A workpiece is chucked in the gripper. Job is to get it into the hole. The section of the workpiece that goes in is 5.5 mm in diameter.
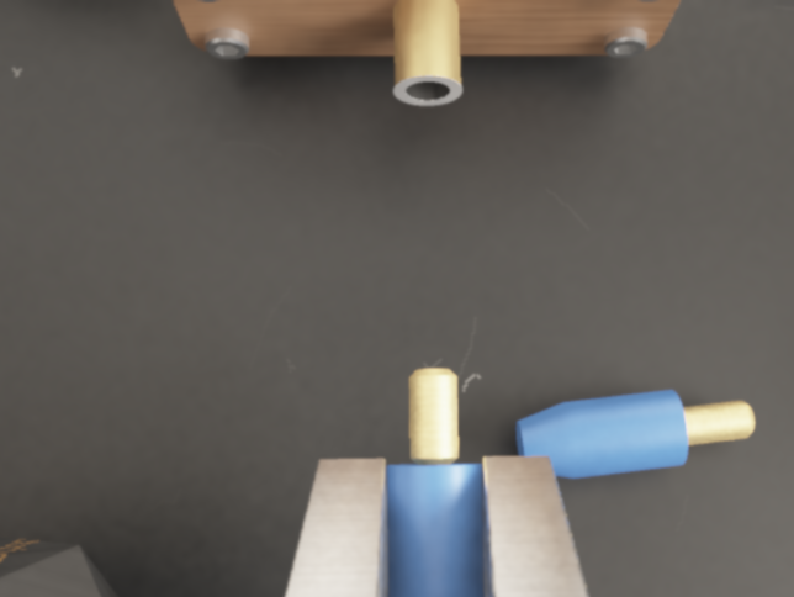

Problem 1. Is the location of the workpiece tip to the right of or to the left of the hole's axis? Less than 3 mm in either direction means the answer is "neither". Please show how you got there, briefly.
Tip at (433, 369), hole at (427, 90)
Gap along the axis ≈ 41.3 mm
Pushed straight in, it lands at (425, 38)
Its miss has a component of 1.3 px to the left
Scale that way ≈ 7.68 px/mm
Offset = 1.3 / 7.68 = 0.2 mm
Final answer: neither
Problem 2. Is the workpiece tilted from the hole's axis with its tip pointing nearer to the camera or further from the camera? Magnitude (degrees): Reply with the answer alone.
5° nearer
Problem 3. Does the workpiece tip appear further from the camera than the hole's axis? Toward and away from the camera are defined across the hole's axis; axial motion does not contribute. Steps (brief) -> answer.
Tip at (433, 369), hole at (427, 90)
Gap along the axis ≈ 41.3 mm
Pushed straight in, it lands at (425, 38)
Its miss has a component of 52.5 px nearer to the camera
Scale that way ≈ 3.51 px/mm
Offset = 52.5 / 3.51 = 15.0 mm
Final answer: No
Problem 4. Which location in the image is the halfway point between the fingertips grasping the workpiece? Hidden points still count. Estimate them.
(434, 502)
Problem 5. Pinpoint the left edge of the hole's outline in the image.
(405, 91)
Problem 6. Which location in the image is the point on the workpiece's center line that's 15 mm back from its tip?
(434, 499)
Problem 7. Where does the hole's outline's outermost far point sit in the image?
(428, 100)
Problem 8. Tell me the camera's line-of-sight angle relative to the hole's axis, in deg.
65
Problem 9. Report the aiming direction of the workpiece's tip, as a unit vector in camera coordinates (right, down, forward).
[-0.02, -1.00, 0.07]
